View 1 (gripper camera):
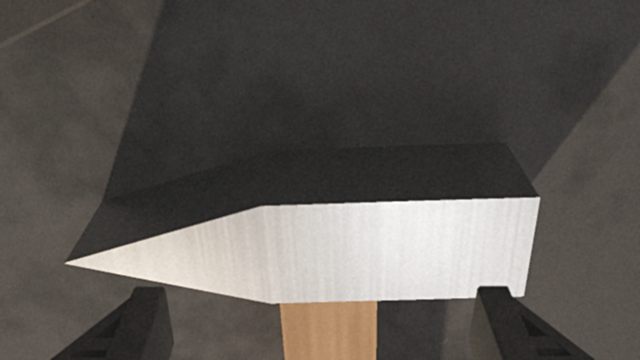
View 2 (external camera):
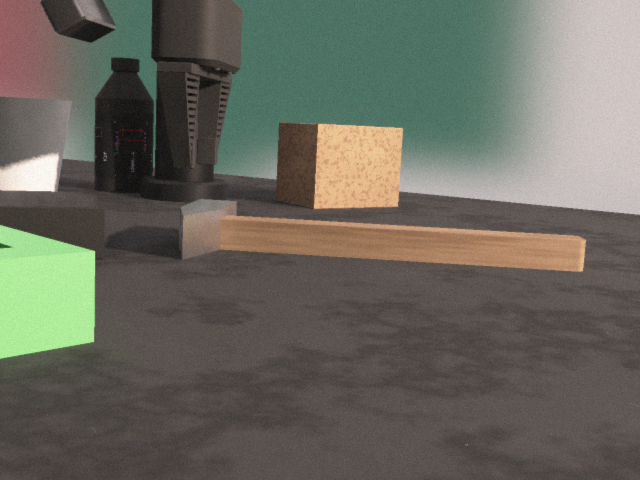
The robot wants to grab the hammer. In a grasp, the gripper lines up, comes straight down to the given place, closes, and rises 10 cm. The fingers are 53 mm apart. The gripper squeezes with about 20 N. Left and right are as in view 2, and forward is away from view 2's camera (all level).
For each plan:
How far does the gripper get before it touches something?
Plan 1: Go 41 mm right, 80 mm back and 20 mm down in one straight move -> All the way
